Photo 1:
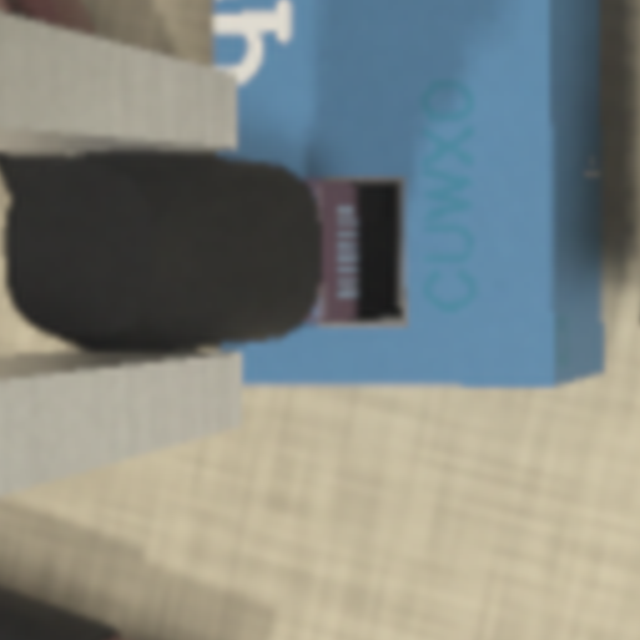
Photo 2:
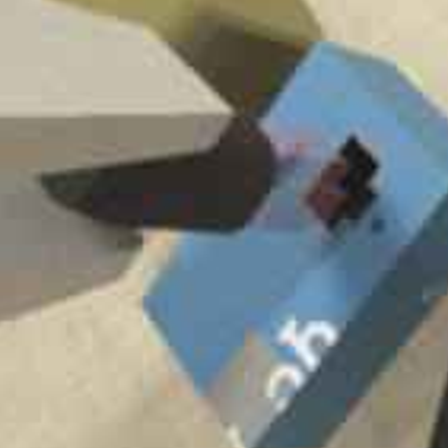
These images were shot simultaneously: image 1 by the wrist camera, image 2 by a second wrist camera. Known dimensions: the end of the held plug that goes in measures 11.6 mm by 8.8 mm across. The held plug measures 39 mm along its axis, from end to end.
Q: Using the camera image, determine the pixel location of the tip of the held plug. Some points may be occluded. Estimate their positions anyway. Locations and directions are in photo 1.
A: (320, 252)

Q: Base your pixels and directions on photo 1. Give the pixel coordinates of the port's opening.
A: (362, 251)

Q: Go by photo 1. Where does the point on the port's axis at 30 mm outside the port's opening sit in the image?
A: (210, 254)

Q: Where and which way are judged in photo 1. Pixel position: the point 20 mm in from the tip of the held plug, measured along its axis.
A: (213, 252)

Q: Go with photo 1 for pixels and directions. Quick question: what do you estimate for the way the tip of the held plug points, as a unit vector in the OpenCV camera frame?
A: [0.28, -0.01, 0.96]

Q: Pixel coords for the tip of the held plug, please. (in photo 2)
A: (312, 182)

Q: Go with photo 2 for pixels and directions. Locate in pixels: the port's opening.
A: (341, 183)

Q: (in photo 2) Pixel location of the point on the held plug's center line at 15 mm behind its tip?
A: (232, 171)

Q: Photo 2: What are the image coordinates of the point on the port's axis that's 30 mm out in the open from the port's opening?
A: (181, 157)

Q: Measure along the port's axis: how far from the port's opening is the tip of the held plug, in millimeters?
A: 7.2 mm

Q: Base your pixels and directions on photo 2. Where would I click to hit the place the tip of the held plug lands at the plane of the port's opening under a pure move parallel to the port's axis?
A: (345, 188)

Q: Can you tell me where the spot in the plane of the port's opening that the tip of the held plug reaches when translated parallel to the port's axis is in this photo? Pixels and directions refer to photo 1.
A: (351, 252)

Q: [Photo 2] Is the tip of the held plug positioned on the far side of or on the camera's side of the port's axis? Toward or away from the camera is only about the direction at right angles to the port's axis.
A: Camera's side

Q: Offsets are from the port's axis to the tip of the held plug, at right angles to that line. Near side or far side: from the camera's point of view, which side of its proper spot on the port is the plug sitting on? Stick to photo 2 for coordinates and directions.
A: Near side
